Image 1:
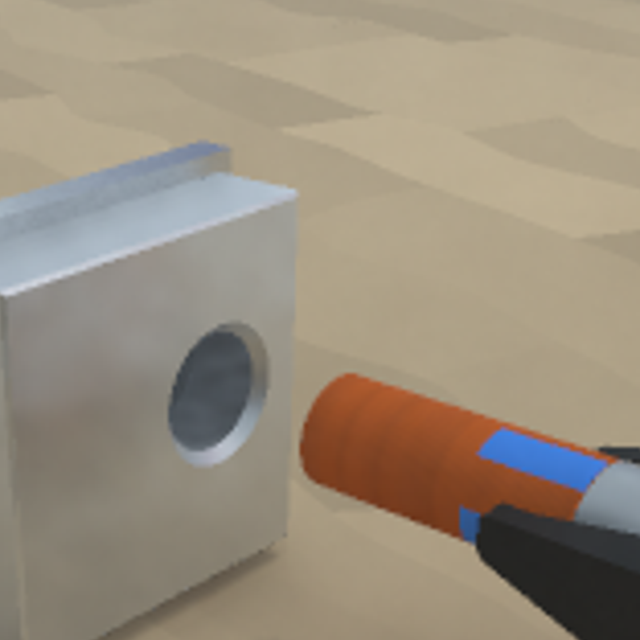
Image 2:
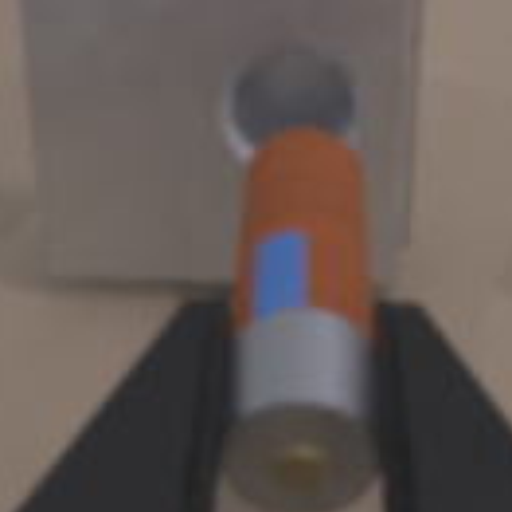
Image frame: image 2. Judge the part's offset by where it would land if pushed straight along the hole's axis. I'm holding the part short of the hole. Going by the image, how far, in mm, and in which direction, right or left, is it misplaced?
2 mm, right
